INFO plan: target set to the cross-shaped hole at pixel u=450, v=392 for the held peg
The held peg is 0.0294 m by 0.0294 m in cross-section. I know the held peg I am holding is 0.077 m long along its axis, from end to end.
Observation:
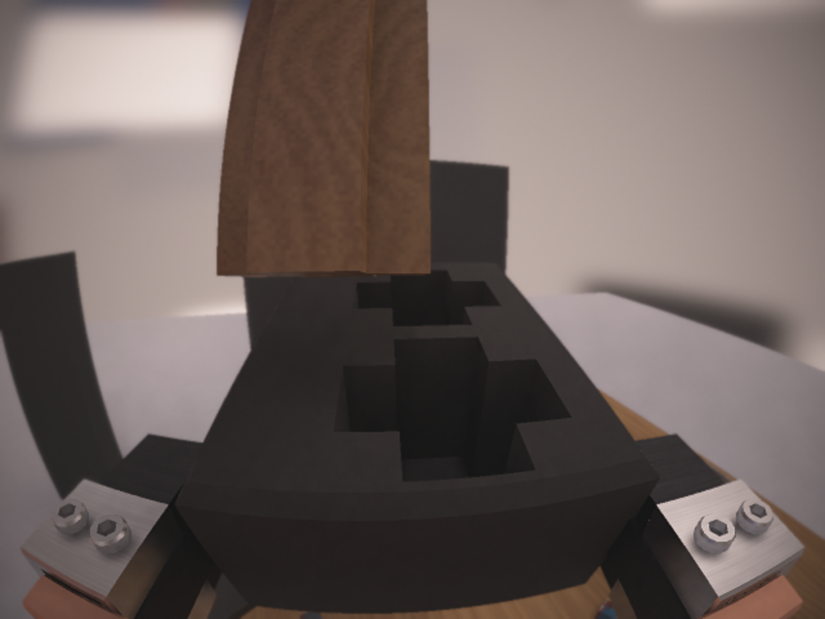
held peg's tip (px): x=326, y=274
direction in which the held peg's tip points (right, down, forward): [0.00, 1.00, 0.07]
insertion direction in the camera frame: [-0.01, 0.91, 0.42]
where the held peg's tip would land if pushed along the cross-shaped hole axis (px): x=333, y=357
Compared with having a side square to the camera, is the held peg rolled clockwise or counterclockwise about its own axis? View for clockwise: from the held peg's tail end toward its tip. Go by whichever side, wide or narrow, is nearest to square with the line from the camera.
clockwise
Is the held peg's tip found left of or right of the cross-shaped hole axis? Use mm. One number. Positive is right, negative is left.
-18
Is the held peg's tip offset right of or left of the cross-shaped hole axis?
left
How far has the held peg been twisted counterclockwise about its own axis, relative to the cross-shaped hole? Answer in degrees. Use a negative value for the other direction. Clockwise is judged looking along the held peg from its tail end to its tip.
-2
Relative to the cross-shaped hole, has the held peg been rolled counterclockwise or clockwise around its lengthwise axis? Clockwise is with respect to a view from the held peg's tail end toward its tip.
clockwise
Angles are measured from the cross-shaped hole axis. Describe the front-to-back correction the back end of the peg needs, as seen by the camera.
Leaning toward the camera
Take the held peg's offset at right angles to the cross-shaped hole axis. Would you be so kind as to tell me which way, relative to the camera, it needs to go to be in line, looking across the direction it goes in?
Toward the camera
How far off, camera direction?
10 mm too far from the camera.
